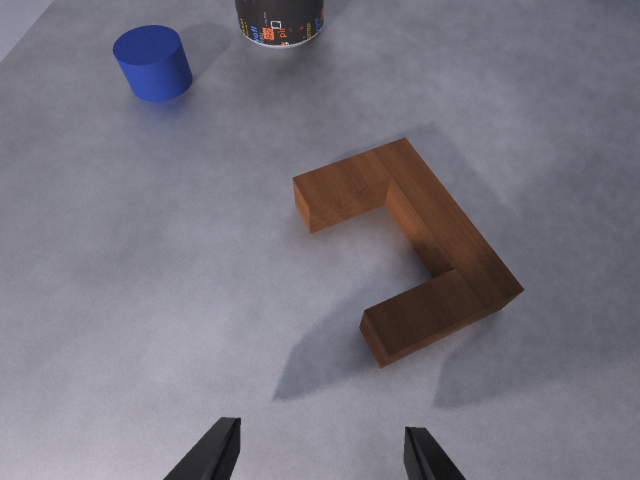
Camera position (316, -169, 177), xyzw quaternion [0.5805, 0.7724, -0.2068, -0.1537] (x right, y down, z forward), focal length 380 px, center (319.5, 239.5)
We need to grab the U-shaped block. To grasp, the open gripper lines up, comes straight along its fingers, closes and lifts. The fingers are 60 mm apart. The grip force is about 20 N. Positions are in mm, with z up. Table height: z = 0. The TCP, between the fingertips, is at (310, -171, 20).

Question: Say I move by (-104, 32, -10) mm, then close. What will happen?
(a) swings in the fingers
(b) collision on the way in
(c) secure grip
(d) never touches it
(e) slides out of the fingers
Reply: c

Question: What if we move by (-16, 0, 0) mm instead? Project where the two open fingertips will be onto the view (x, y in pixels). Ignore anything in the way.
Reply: (256, 390) and (411, 397)

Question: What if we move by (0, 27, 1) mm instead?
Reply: (310, 457) and (480, 467)
